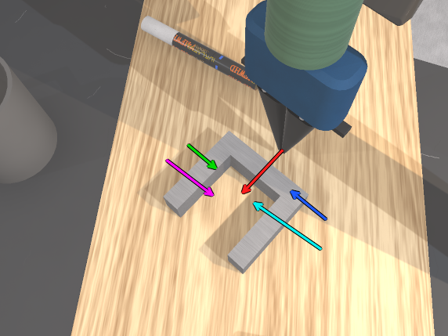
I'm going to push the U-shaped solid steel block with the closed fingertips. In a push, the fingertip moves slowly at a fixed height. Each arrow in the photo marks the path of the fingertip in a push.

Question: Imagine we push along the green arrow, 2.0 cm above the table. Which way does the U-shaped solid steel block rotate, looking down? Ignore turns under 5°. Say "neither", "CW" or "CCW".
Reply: neither
